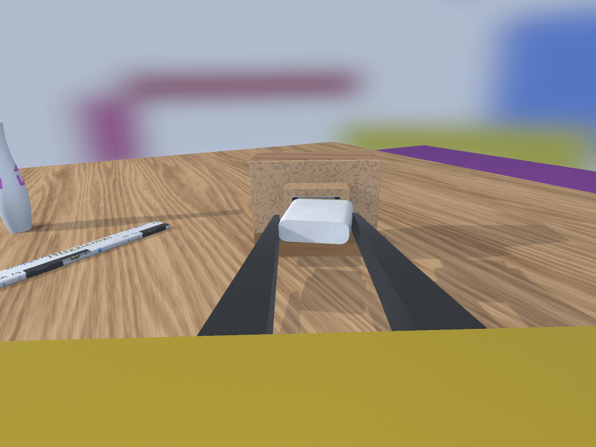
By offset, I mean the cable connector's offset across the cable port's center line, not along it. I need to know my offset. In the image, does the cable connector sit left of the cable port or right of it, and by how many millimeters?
Right of it, 4 mm
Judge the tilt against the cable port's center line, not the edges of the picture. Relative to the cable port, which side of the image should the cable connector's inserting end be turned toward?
Left
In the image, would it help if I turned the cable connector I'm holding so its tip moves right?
No
